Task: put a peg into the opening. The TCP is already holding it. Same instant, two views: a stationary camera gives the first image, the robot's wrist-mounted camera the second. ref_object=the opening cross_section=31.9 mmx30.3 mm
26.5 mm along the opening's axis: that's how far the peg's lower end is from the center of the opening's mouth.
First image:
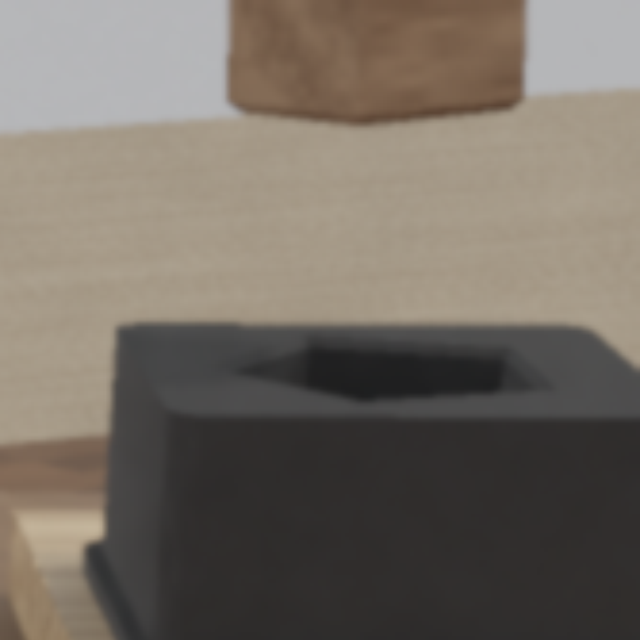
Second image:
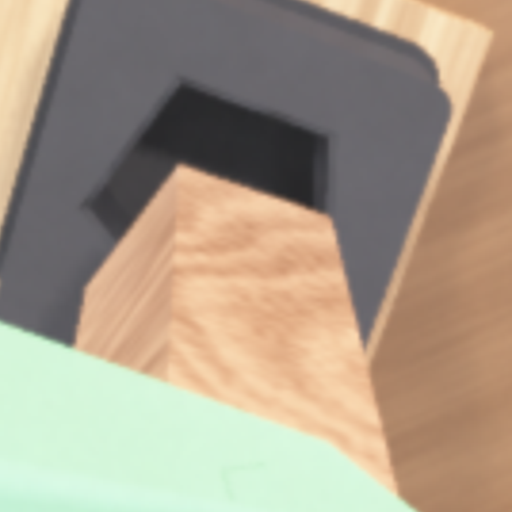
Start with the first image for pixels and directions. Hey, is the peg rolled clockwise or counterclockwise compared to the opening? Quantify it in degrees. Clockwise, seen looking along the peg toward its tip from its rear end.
0 degrees
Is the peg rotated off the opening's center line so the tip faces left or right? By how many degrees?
right, 3 degrees
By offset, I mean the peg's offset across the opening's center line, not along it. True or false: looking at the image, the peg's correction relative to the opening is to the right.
True
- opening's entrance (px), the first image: x=387, y=367
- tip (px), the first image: x=380, y=105
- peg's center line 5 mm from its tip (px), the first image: x=381, y=55
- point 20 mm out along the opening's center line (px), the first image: x=403, y=170
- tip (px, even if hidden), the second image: x=221, y=286
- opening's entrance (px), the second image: x=222, y=211
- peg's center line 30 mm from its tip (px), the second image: x=224, y=382
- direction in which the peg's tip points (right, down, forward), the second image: [-0.17, -0.43, 0.89]
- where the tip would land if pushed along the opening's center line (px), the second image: x=215, y=231
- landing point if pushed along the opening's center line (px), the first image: x=359, y=367
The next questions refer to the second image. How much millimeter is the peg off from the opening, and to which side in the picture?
1.0 mm to the left
